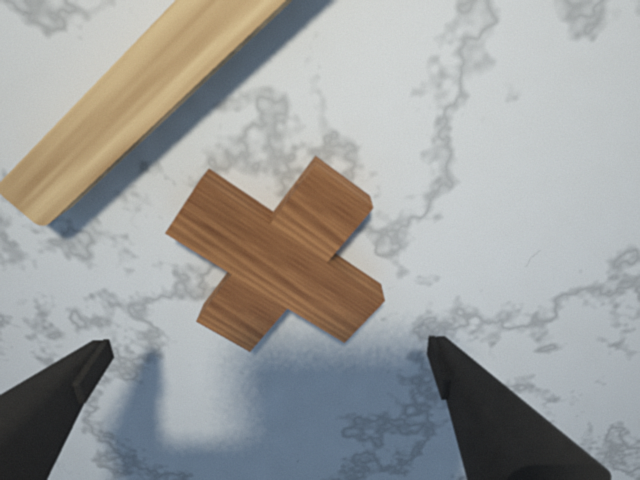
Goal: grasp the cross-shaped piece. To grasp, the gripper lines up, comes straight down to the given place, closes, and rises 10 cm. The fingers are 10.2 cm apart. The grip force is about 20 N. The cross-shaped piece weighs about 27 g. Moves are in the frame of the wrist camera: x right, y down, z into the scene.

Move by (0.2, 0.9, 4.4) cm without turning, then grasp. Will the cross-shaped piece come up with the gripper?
No.
